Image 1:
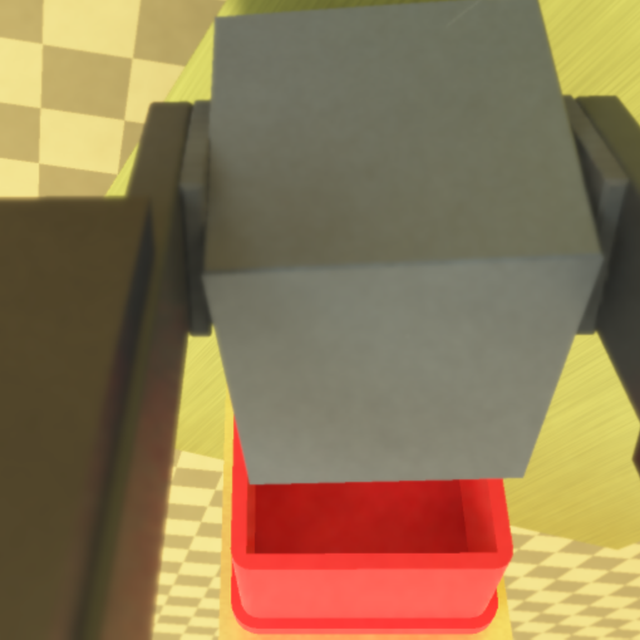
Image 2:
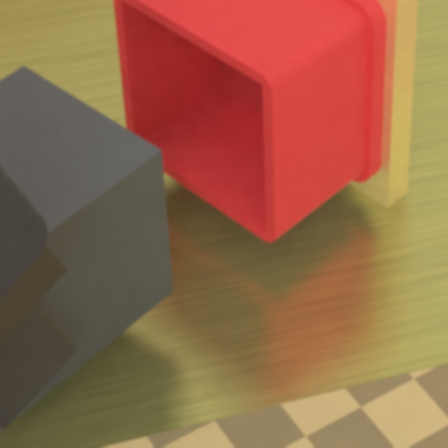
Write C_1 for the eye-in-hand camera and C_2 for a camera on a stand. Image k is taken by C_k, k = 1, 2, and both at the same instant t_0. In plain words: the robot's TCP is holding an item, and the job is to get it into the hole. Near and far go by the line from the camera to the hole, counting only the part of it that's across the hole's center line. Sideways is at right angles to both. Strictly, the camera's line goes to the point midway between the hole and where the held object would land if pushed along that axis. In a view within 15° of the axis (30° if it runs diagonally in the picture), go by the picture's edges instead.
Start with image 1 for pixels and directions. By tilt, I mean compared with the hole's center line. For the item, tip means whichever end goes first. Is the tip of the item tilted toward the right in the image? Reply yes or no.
yes
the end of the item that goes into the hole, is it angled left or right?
right
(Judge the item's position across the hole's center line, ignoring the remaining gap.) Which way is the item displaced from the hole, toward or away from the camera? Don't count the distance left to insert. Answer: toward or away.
away
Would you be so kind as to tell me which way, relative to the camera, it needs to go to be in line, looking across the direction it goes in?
Toward the camera
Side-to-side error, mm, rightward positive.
0.7 mm
